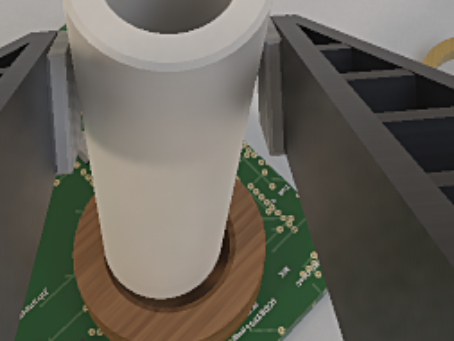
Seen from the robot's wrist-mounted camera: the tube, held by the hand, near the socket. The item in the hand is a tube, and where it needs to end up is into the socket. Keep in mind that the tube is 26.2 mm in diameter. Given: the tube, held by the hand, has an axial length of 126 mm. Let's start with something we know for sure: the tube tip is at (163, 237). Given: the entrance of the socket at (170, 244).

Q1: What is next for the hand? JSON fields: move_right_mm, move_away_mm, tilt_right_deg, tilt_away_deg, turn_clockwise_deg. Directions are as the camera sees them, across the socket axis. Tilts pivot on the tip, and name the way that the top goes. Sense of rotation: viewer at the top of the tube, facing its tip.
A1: {"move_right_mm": 1.3, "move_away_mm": -1.1, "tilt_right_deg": -2, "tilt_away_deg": 3, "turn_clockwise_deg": 0}
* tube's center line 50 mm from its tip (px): (164, 167)
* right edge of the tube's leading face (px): (221, 228)
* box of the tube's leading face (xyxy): [104, 180, 221, 298]
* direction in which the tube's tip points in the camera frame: [-0.12, 0.52, 0.85]
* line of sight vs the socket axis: 17°
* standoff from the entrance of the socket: 2.6 mm
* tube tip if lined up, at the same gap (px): (169, 241)
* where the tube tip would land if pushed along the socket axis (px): (163, 241)
